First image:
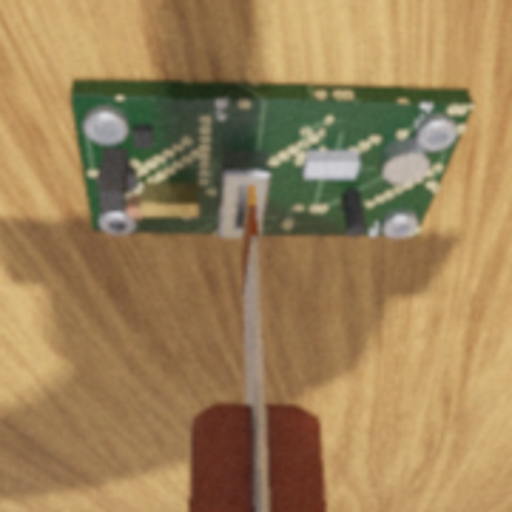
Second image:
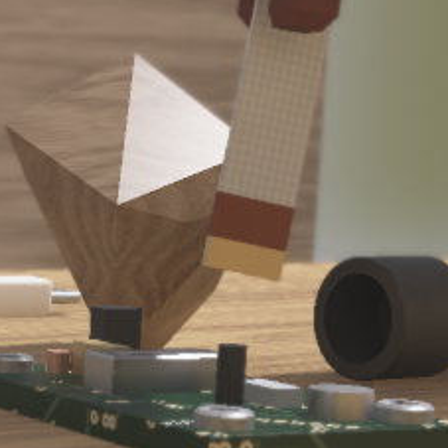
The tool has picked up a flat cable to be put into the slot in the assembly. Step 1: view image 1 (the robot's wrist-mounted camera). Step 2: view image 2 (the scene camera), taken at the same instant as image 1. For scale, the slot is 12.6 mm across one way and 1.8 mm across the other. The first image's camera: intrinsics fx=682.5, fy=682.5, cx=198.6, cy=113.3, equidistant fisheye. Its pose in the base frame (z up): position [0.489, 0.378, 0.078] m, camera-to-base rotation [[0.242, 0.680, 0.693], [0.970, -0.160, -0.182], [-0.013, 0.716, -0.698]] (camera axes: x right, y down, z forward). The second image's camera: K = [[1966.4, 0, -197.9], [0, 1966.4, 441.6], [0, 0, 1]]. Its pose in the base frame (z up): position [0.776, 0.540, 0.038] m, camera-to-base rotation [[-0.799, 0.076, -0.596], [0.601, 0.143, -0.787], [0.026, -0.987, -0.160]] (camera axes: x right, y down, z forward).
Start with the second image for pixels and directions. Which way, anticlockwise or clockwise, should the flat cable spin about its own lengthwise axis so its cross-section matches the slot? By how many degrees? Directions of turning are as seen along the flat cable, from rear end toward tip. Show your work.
Across its tip, its midline runs from (203, 265) to (277, 281)
Matched to the slot, that would run from (204, 265) to (277, 281)
So it's rolled about 1° clockwise
Answer: Anticlockwise, 1 deg

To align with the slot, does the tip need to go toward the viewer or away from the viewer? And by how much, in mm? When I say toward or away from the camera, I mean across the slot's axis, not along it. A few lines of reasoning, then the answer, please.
The second image: tip at (240, 273), slot at (159, 351)
The first image: tip at (248, 215), slot at (243, 208)
Let g be the gap along the axis, d the offset away from the second image's camera, and s the offset to the right in the second image
s ≈ 10.0 mm
In the second image it looks 11.0 mm out along the axis: 0.99 g + 0.11 d = 11.0
In the first image it looks 0.7 mm across the axis (right is positive): -0.78 d + 0.62 s = 0.7
Solving: g = 10.3 mm, d = 7.1 mm
Answer: Toward, 7.1 mm

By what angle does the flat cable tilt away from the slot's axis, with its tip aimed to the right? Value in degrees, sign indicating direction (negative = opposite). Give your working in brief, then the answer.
Tip at (240, 273)
30 mm back along its center line: (286, 50)
If it were straight, that would be at (254, 45)
The difference has a component of 32.2 px to the right
At about 7.75 px/mm, that's 32.2 / 7.75 = 4.2 mm
Its rear end leans asin(4.2 / 30) = 8° that way, so its tip points to the left
Answer: -8

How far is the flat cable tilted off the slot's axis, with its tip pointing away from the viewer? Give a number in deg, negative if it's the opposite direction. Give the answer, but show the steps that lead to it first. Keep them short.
If it were straight, the flat cable would be seen about 86° from end-on
It's seen about 93° from end-on
Its rear end leans 93 - 86 = 7° away from the viewer, so its tip points toward the viewer
Answer: -7

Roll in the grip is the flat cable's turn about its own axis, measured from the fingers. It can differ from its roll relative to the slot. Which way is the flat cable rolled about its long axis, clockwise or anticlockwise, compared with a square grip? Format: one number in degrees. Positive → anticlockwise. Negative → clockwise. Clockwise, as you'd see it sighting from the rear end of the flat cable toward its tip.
0
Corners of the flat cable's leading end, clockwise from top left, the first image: (248, 184), (256, 185), (248, 243), (241, 243)
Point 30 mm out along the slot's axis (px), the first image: (247, 372)
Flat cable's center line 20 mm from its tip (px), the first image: (252, 324)
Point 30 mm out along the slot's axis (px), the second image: (172, 122)
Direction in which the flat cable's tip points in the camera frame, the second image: [-0.18, 0.98, 0.08]
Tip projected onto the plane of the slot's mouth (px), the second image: (236, 349)
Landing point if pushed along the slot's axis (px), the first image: (246, 161)
